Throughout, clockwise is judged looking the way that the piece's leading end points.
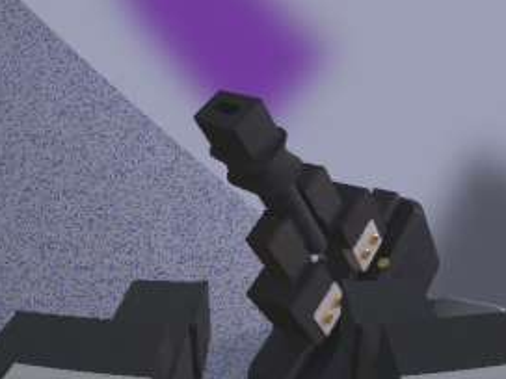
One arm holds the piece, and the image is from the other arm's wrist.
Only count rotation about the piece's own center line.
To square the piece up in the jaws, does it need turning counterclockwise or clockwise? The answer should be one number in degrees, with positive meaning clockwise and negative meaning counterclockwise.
6
